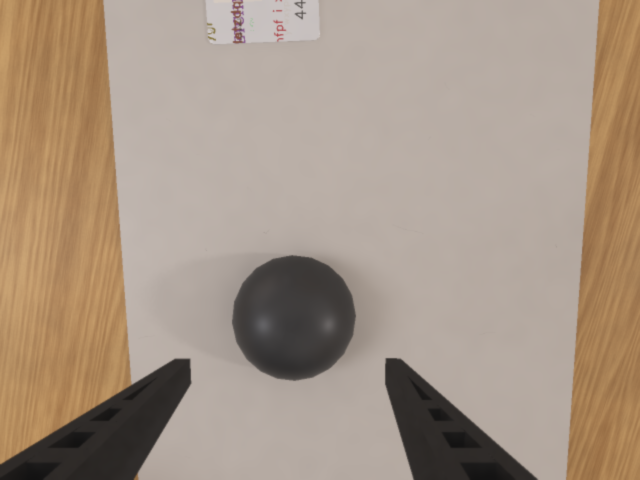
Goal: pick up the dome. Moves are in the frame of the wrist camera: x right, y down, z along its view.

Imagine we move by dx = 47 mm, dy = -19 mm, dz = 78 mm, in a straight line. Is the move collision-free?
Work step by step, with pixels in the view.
Path of the gripper's tip: (287, 370) to (392, 280)
Height above the table: 80 mm to 1 mm
After 59 mm, a finger hits the dome at (288, 312).
Answer: No
